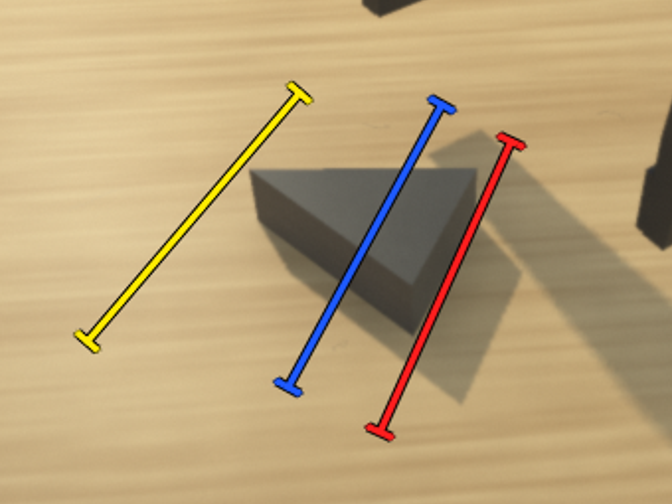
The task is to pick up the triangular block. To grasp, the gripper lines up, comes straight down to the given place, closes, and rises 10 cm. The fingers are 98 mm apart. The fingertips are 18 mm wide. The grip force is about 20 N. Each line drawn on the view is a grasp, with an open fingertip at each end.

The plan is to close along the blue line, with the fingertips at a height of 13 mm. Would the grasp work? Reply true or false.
true
